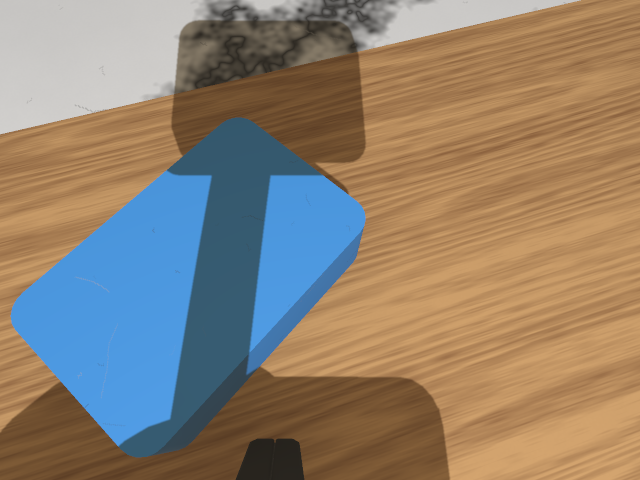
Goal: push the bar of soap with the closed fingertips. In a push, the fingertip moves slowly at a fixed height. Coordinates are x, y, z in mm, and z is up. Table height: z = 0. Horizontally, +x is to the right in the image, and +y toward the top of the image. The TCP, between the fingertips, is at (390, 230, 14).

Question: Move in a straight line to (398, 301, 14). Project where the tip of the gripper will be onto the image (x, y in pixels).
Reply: (309, 194)

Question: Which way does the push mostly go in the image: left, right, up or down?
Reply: up

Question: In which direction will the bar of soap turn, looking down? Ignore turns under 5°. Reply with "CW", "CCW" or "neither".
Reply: CCW

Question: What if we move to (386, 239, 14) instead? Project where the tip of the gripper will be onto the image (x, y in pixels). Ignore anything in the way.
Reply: (262, 406)

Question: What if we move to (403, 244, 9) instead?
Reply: (326, 386)

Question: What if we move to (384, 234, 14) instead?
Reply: (254, 428)
